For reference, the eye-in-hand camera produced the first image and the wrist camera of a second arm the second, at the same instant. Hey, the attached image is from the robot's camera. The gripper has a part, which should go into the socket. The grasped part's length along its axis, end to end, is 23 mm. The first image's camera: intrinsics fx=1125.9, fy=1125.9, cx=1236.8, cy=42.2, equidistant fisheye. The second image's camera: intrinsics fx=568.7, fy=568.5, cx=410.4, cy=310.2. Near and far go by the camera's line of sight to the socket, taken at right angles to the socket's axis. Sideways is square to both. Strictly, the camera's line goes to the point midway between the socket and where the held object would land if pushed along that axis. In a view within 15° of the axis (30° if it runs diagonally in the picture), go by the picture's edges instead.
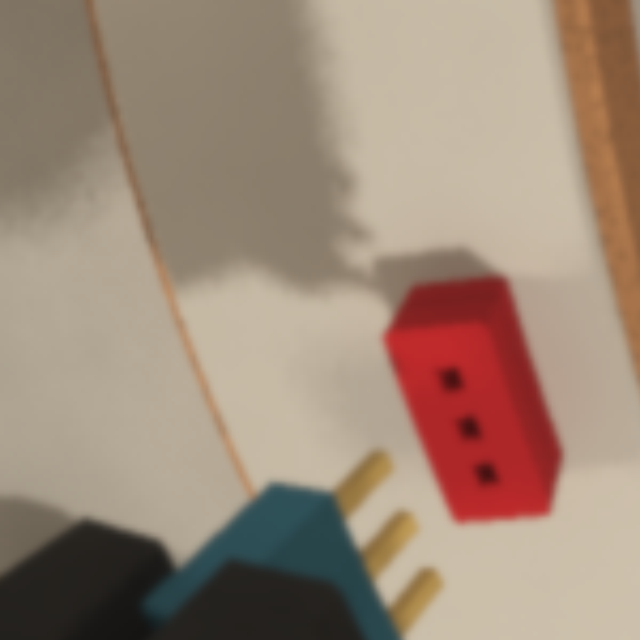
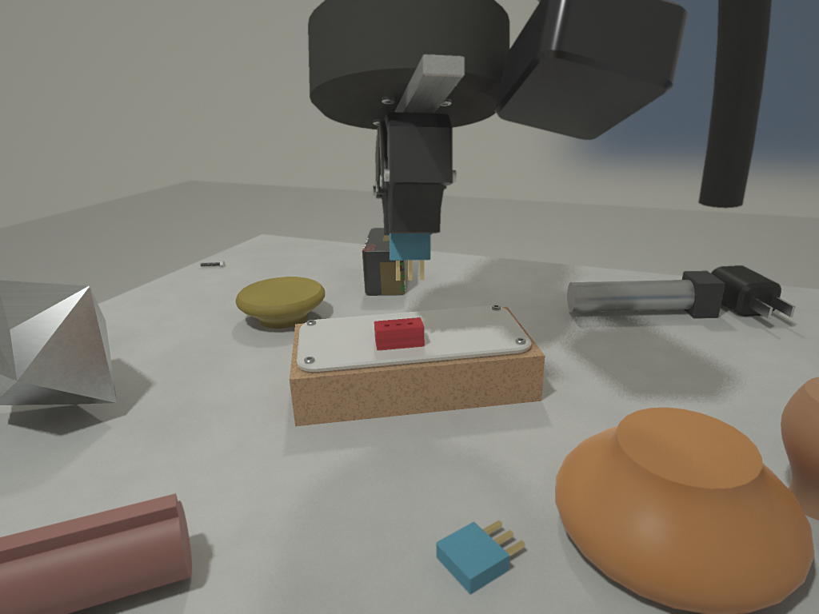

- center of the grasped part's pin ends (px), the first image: (408, 519)
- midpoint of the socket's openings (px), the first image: (467, 429)
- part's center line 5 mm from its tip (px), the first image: (373, 558)
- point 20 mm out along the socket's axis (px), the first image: (417, 574)
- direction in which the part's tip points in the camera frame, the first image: [-0.06, -0.22, 0.97]
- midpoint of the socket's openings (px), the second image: (398, 324)
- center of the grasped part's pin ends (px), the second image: (410, 280)
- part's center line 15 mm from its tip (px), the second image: (409, 243)
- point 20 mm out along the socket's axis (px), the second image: (397, 280)
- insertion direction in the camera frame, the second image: [0.03, 0.92, 0.39]
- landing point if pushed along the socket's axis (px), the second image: (411, 324)
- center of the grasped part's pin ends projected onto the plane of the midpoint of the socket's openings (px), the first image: (464, 376)
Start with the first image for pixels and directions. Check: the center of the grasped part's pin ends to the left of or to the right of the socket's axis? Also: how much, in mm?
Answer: left, 1.9 mm
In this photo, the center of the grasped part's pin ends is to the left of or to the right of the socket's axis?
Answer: left
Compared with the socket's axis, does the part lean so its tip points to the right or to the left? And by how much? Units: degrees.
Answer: right, 16 degrees
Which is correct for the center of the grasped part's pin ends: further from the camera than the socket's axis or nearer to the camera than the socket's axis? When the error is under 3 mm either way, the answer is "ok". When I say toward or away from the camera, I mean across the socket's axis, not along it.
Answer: nearer
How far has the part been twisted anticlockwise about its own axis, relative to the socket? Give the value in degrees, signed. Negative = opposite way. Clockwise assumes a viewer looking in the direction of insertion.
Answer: 1
